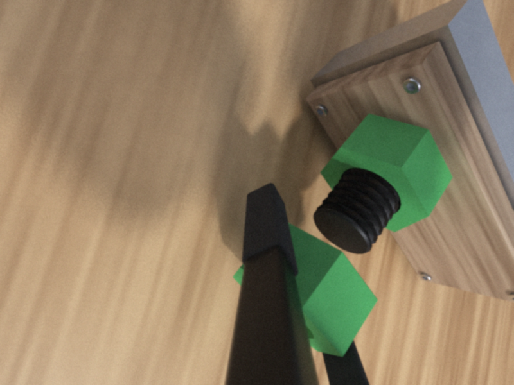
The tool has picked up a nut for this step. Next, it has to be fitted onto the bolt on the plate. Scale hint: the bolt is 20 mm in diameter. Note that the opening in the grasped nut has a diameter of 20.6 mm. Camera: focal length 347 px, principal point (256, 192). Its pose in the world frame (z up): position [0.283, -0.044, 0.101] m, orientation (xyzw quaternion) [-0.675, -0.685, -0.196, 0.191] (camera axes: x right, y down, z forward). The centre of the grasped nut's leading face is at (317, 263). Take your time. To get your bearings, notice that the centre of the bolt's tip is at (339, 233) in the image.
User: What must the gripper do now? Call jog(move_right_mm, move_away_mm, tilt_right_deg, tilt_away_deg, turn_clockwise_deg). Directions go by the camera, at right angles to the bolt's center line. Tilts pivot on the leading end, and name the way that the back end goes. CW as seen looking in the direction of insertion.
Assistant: jog(0.0, 0.2, 0, 0, 0)
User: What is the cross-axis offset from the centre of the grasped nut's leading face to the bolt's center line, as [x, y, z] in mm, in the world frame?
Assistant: [0.1, 0.1, -0.2]
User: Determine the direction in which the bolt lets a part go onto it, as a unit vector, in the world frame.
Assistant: [-0.69, 0.72, 0.00]
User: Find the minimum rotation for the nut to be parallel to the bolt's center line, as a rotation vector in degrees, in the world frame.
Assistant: [0, 0, 0]
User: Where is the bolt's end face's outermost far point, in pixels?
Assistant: (332, 243)
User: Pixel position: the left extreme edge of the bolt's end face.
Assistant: (314, 215)
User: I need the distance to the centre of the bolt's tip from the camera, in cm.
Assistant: 10.7 cm
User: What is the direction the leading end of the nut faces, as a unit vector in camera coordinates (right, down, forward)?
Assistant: [0.62, -0.69, 0.37]
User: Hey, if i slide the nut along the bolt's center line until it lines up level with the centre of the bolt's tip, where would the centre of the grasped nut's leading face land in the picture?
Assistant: (339, 233)
